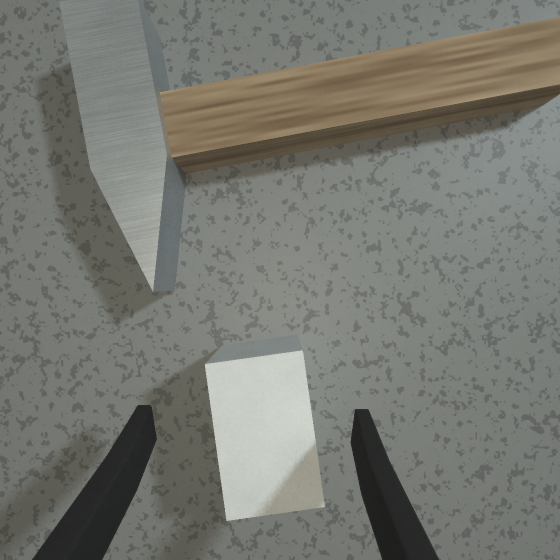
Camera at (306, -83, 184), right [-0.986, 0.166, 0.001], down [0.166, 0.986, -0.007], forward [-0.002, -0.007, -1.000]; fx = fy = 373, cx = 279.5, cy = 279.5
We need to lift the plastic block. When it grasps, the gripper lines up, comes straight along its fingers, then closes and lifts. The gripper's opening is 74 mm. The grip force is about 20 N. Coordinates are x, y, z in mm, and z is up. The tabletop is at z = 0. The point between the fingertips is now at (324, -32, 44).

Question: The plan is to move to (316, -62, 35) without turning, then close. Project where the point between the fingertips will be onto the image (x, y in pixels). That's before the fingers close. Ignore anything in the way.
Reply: (263, 340)

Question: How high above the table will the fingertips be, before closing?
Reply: 35 mm

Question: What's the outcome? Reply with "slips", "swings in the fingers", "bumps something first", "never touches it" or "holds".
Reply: holds

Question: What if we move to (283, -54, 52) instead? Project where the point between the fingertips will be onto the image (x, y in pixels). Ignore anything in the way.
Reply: (356, 354)

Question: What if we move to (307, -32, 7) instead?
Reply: (294, 388)

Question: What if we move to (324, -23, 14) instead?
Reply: (261, 419)
